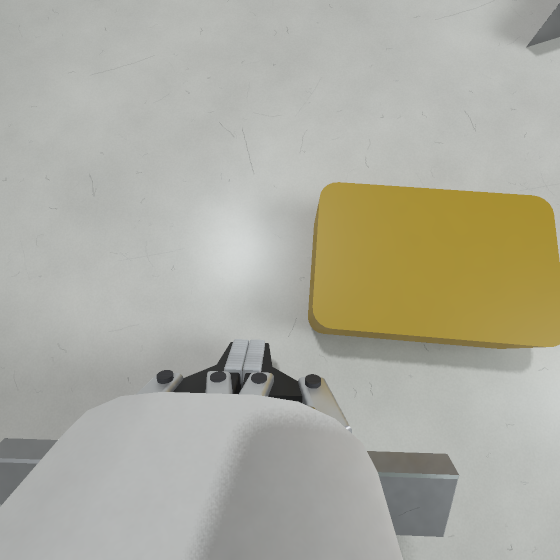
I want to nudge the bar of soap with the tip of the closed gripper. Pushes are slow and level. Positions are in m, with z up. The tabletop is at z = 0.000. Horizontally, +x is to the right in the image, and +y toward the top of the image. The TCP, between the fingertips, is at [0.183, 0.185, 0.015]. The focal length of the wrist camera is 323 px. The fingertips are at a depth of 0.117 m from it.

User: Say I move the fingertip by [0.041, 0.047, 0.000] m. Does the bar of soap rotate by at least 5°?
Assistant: Yes

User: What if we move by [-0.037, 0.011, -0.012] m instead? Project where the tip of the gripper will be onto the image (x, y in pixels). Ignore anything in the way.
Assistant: [163, 330]

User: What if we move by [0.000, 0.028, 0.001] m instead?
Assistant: [251, 281]

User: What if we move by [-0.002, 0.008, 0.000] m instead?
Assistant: [245, 334]
